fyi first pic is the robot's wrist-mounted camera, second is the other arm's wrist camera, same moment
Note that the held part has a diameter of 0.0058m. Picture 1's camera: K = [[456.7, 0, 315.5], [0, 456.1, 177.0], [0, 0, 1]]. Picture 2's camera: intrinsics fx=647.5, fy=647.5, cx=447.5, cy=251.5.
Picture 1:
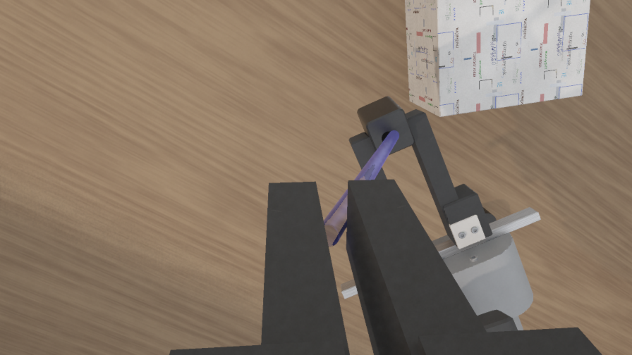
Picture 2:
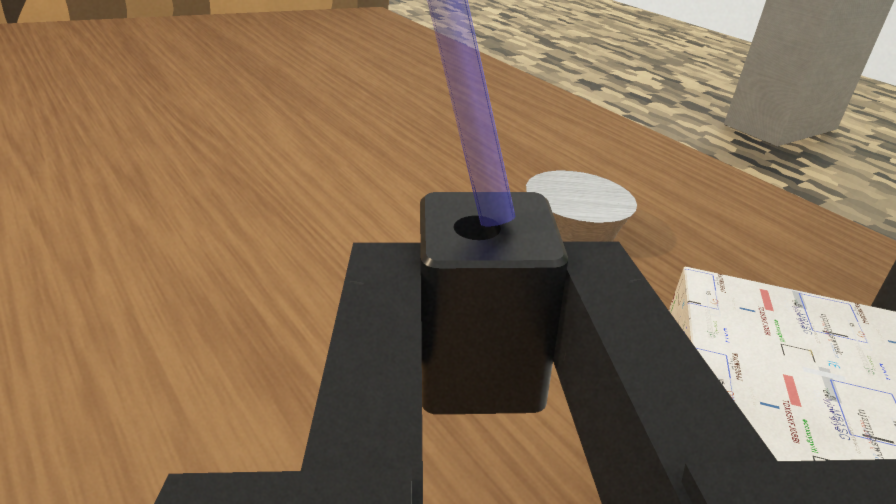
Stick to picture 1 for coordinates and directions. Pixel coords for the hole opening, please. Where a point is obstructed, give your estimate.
[388, 137]
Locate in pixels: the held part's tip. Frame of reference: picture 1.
[394, 135]
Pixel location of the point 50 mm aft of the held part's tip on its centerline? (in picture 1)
[383, 151]
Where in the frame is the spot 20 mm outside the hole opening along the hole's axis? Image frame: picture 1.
[396, 149]
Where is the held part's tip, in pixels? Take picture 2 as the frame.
[498, 219]
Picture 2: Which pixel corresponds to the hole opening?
[477, 227]
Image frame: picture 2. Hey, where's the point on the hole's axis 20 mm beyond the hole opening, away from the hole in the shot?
[483, 111]
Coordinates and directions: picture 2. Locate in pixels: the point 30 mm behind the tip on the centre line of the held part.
[455, 33]
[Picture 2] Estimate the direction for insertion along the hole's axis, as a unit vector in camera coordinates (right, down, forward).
[-0.02, 0.83, 0.55]
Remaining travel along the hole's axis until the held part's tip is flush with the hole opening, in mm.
1 mm
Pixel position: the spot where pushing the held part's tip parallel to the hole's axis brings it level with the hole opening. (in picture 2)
[497, 226]
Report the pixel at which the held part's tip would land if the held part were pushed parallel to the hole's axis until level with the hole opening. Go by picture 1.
[393, 134]
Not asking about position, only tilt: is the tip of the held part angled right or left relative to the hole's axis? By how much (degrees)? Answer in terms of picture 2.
Right, 16.2 deg
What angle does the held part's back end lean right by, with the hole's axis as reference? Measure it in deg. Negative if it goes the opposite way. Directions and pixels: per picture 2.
-16.2
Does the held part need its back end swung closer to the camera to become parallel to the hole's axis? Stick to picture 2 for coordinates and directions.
Yes
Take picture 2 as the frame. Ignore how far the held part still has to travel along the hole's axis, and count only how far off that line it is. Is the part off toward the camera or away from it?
away
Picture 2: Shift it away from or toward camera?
Toward
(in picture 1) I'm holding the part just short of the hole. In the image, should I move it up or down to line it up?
down
